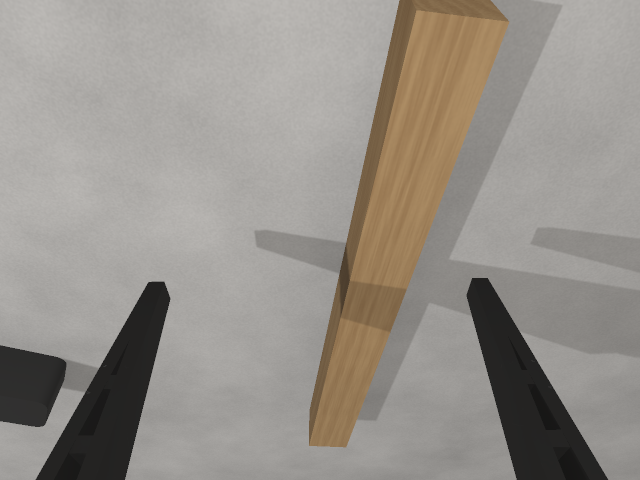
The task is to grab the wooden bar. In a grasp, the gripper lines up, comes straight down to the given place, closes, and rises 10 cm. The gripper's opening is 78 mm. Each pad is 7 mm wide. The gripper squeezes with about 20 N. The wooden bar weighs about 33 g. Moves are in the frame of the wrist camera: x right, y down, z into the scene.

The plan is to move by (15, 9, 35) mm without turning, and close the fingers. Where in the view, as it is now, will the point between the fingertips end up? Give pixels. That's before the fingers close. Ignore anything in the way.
(363, 304)

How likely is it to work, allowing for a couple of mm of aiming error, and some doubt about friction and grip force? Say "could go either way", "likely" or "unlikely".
likely

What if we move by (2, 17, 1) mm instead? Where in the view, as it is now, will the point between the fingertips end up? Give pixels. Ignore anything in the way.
(327, 352)

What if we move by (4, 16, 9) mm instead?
(334, 341)
